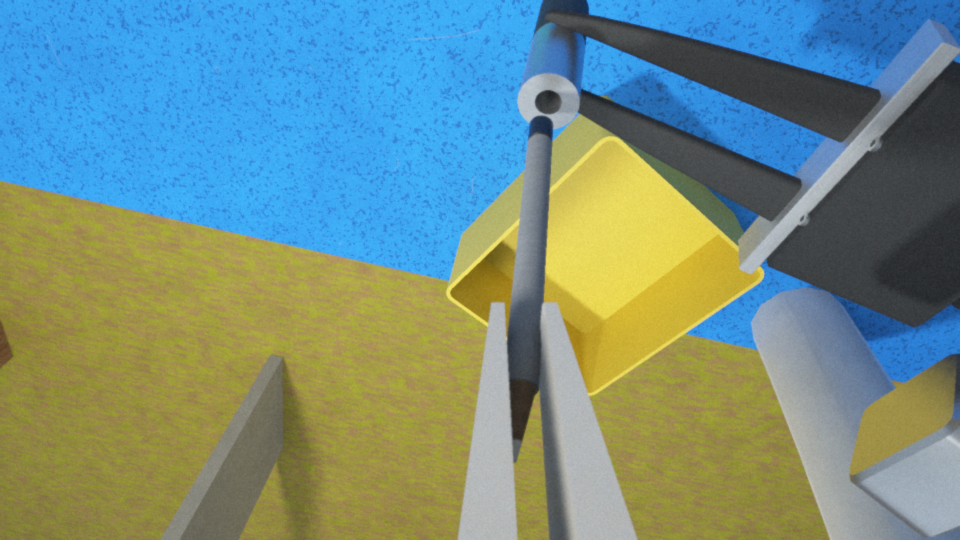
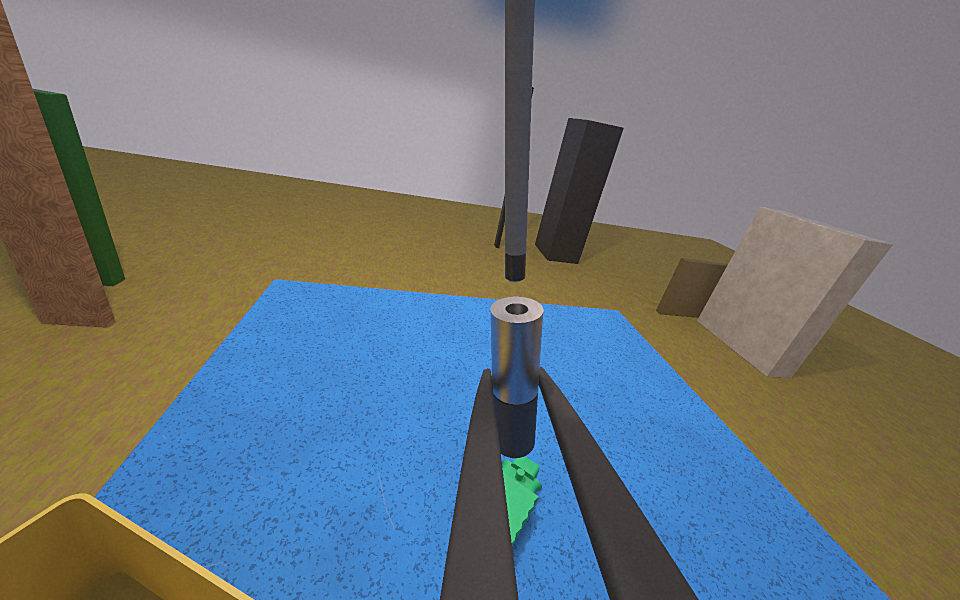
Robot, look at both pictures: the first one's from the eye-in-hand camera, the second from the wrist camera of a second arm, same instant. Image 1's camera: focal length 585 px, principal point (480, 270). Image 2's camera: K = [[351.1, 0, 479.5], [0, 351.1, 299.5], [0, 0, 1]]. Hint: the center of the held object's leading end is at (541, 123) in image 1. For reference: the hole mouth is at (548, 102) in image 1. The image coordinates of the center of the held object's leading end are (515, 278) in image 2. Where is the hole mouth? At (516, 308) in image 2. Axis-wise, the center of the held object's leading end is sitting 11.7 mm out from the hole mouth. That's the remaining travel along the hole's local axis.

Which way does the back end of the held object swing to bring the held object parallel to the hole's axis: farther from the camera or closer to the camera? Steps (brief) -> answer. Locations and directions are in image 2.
If it were straight, the held object would be seen about 65° from end-on
It's seen about 62° from end-on
Its back end leans 65 - 62 = 3° closer to the camera, so its leading end points farther from the camera
Answer: farther

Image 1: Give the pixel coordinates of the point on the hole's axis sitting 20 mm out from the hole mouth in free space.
(541, 137)

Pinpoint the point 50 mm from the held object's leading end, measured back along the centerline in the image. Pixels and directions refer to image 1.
(532, 240)

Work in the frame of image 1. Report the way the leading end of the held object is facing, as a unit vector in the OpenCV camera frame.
[0.12, -0.73, 0.67]

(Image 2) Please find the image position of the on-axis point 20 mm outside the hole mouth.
(517, 257)

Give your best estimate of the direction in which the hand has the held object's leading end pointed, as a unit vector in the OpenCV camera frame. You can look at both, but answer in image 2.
[0.04, 0.85, 0.53]

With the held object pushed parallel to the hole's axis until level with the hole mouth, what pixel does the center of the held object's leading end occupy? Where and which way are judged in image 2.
(514, 307)

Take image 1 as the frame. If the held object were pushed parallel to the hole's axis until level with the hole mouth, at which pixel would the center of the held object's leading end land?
(545, 103)
